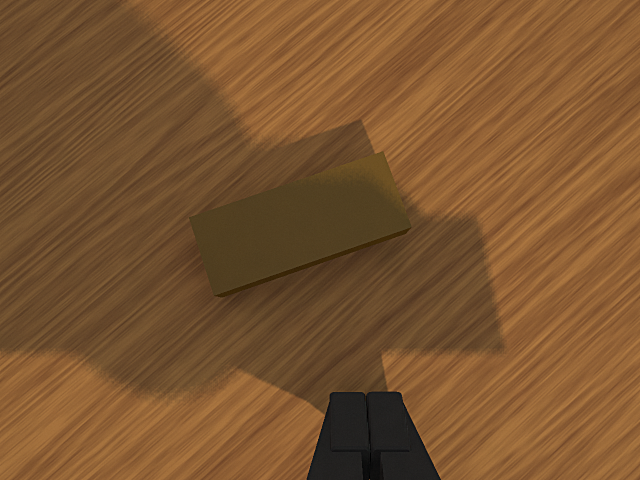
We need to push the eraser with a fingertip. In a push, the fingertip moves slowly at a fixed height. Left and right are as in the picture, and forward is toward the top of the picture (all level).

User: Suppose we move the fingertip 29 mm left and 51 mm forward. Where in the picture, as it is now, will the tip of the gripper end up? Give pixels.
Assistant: (255, 212)

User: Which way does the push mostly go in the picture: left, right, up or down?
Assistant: up

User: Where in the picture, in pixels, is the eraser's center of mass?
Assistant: (300, 225)

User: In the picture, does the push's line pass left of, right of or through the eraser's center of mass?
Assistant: Left of it

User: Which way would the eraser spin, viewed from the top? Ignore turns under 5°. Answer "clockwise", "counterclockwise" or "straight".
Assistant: clockwise

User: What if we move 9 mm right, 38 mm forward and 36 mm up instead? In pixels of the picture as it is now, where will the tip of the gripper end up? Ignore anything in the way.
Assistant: (420, 244)

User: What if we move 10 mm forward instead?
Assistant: (364, 371)

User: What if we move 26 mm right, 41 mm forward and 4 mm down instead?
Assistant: (459, 253)

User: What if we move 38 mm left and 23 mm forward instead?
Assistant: (216, 320)
